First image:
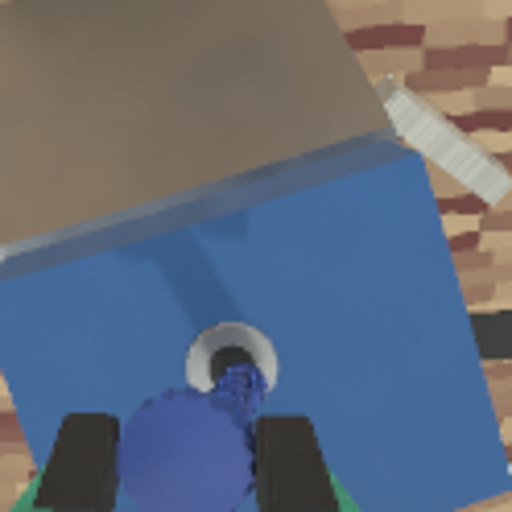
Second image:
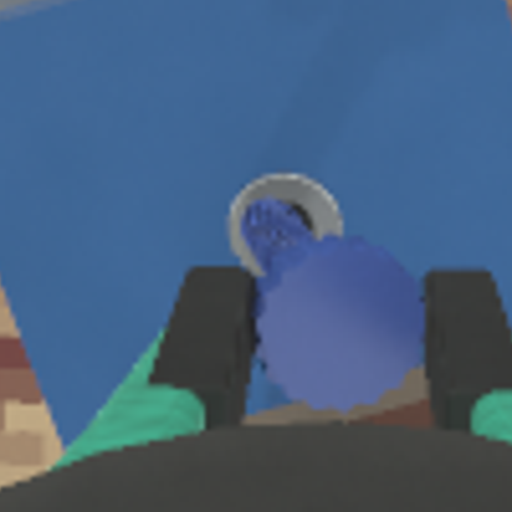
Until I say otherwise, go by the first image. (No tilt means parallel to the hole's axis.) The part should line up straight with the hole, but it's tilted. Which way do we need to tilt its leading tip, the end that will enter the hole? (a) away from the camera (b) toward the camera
b

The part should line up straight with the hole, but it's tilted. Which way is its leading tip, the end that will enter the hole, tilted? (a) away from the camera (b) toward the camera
a

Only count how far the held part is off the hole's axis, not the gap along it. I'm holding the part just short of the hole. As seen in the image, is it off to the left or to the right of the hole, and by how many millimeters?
To the right, 1.8 mm

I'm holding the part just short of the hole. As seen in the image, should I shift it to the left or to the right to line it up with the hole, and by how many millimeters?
To the left, 1.8 mm

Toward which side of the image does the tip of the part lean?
Right

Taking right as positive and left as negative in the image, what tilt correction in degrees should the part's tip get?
-13°

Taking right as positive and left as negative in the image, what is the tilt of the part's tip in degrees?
13°

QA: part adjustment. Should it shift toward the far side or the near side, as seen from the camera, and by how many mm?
Near side, 2.1 mm
